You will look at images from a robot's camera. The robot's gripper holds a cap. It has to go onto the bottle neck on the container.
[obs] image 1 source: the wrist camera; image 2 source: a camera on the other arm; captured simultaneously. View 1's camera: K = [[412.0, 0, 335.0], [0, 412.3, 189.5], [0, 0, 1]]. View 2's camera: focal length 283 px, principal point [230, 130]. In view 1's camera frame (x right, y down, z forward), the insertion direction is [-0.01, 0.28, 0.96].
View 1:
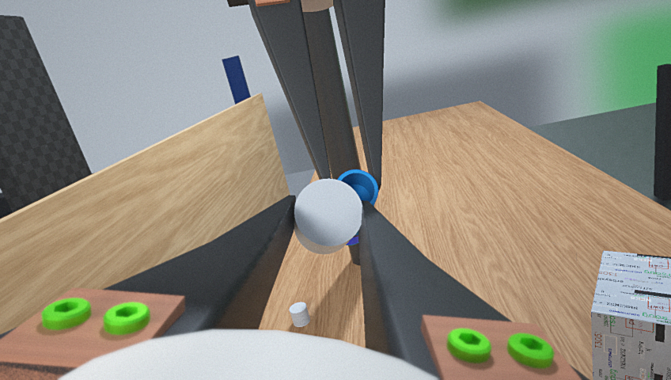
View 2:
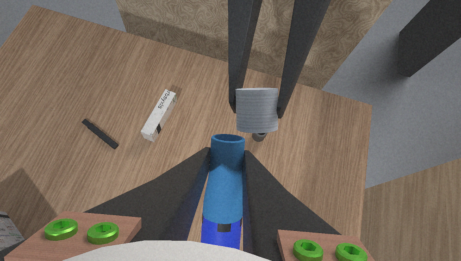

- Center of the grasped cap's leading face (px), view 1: [323, 224]
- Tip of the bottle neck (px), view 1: [356, 190]
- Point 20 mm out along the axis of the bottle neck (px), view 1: [359, 175]
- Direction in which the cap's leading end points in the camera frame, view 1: [-0.11, 0.27, 0.96]
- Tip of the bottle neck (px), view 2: [228, 137]
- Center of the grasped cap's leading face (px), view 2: [256, 129]
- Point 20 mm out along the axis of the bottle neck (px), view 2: [230, 102]
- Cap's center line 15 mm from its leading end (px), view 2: [256, 104]
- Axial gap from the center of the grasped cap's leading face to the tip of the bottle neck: 3.4 mm
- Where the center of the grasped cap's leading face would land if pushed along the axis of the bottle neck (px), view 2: [256, 134]
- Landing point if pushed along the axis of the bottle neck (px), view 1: [323, 226]
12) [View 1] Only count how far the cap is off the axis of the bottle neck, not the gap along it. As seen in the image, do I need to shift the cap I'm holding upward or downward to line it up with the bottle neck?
upward
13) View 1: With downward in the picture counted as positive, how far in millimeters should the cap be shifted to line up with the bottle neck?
-16.0 mm
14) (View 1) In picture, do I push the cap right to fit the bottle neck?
Yes
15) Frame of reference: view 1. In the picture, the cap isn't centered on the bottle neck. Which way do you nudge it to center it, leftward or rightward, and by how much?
Rightward, 14.2 mm
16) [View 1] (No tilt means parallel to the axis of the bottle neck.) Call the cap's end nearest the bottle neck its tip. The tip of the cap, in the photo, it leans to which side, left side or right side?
left
